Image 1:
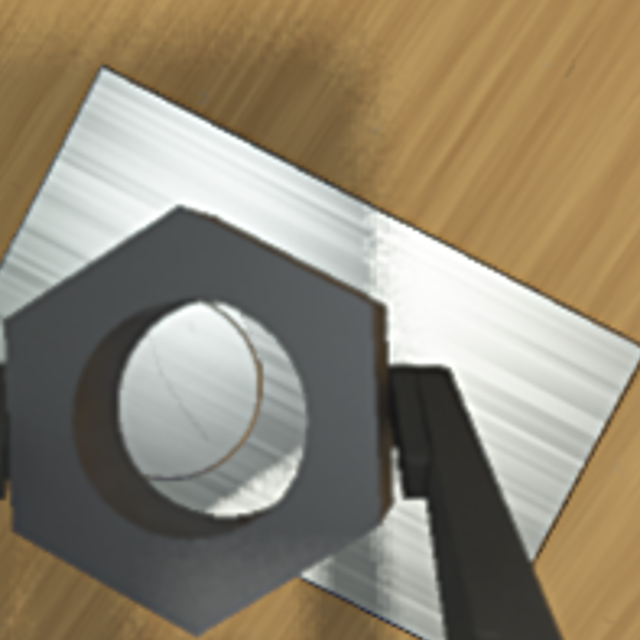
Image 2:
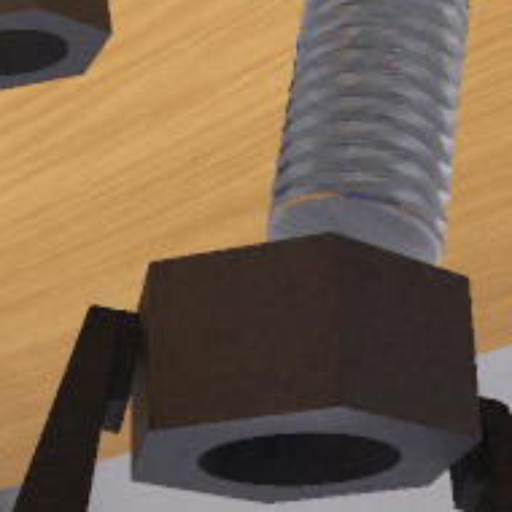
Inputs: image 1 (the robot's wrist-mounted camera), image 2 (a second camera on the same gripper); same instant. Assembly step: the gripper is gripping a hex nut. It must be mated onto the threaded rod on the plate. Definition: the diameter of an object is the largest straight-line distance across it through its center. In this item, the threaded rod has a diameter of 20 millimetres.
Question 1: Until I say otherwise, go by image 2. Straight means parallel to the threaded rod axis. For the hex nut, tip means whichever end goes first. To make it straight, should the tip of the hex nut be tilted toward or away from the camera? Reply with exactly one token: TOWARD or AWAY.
AWAY

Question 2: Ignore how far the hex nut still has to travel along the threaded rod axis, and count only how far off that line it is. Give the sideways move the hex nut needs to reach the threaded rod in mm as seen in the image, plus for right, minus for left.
+5.2 mm

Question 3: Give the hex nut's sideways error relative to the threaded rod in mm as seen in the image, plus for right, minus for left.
-5.2 mm

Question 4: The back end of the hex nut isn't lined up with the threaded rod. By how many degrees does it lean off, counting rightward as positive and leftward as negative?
+10.2°

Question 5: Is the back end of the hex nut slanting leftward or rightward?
It slants rightward.

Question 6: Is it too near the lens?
Yes

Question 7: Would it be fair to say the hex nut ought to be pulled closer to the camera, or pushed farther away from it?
pushed
